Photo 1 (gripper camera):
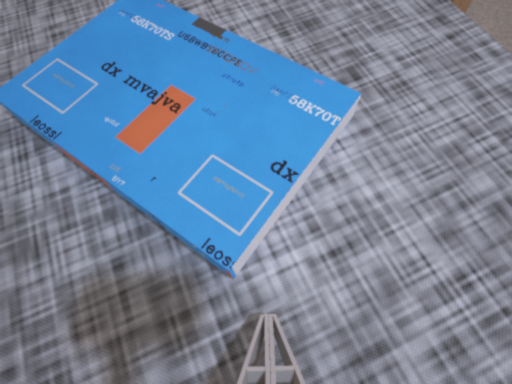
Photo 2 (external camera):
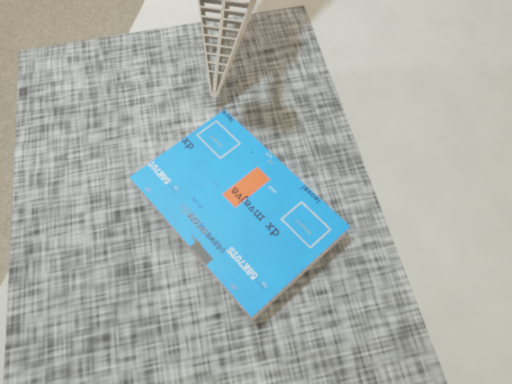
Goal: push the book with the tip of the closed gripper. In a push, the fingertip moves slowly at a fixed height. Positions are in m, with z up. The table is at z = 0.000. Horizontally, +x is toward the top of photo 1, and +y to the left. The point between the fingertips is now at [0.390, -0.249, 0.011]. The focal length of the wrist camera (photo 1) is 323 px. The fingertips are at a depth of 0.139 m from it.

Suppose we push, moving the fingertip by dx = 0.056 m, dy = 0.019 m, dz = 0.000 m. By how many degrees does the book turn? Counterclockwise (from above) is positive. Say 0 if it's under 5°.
0
